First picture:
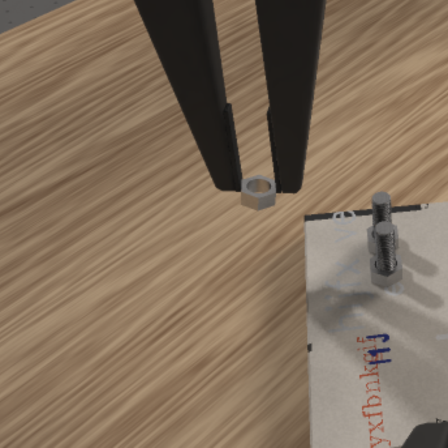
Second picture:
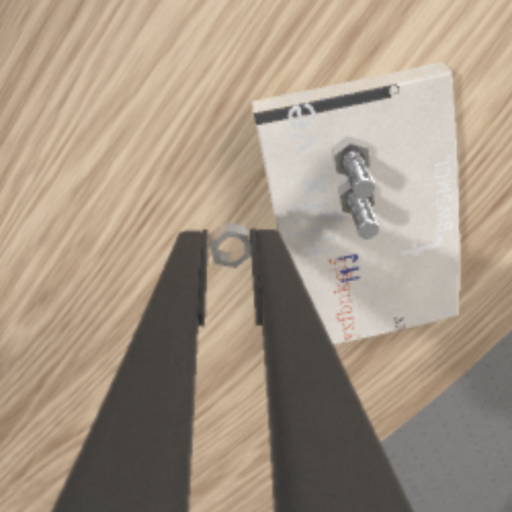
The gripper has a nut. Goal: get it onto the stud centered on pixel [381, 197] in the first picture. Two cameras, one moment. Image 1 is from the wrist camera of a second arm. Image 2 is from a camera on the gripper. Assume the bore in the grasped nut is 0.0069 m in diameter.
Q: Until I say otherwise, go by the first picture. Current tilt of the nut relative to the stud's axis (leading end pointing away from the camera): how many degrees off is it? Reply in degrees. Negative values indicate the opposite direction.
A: -4
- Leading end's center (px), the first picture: (257, 199)
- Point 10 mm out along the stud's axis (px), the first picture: (380, 173)
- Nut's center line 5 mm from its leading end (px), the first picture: (258, 186)
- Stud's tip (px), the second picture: (364, 189)
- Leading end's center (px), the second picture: (228, 239)
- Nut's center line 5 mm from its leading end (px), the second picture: (231, 249)
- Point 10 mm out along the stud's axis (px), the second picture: (372, 210)
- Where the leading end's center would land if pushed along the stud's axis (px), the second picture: (228, 225)
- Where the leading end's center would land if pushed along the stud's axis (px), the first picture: (260, 215)
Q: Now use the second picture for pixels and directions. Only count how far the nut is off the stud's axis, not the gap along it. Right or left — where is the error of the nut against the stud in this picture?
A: Left
